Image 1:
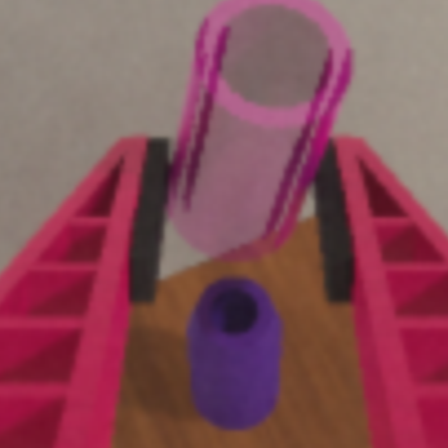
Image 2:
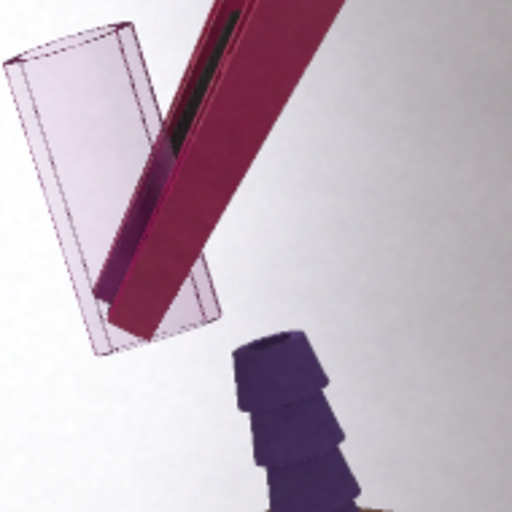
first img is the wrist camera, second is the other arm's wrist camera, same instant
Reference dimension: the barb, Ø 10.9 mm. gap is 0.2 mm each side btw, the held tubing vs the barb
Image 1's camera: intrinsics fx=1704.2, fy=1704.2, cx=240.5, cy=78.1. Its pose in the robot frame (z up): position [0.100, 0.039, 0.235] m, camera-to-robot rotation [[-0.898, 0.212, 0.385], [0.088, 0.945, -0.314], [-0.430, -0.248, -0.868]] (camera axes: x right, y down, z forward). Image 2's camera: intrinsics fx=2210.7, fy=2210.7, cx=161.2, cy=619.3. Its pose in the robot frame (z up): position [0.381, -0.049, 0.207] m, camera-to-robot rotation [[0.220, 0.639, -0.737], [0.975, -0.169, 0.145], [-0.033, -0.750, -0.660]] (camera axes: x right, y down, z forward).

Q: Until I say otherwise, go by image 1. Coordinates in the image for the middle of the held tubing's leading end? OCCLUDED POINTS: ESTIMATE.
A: x=233, y=200
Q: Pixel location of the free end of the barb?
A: x=234, y=311
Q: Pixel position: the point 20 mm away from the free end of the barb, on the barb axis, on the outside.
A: x=233, y=241
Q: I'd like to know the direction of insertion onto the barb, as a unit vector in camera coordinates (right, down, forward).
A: [0.00, 0.48, 0.88]
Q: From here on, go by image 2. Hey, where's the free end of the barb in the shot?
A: x=268, y=342
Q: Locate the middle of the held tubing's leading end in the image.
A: x=159, y=337
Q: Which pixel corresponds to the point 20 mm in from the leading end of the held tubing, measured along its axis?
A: x=105, y=164
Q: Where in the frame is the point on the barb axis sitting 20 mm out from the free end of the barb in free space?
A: x=217, y=171
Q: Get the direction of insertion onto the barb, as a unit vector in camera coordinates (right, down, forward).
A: [0.30, 0.91, 0.28]
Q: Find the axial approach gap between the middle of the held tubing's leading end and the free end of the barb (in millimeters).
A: 4
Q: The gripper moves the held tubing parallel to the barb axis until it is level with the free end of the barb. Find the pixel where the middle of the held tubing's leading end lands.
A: x=170, y=374
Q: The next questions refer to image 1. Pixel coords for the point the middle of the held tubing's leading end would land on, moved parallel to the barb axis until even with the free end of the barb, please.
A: x=233, y=216
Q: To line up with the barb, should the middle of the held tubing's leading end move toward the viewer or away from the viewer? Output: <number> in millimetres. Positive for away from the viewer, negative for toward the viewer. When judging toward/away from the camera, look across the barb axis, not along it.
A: -12
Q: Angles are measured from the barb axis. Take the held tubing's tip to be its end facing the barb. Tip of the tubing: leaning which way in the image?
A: Left
